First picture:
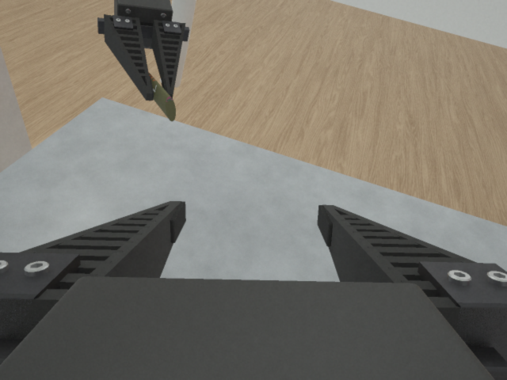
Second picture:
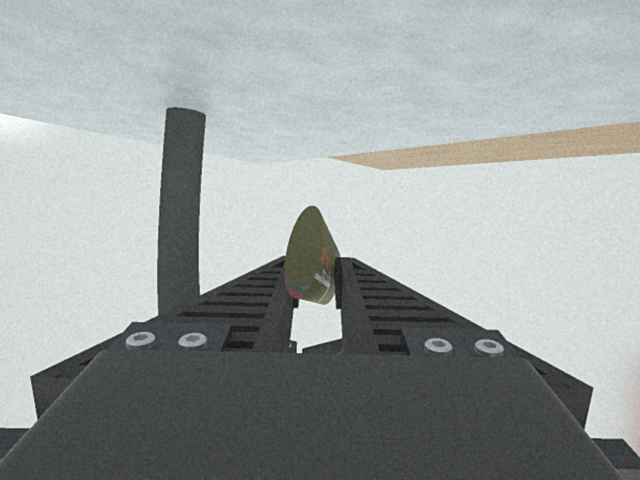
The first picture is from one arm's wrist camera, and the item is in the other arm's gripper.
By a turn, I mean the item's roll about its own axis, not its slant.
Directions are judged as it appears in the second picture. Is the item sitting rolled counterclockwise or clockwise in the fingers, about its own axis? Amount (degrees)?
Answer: Clockwise, 9.8°
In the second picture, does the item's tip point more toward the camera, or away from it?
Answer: Away
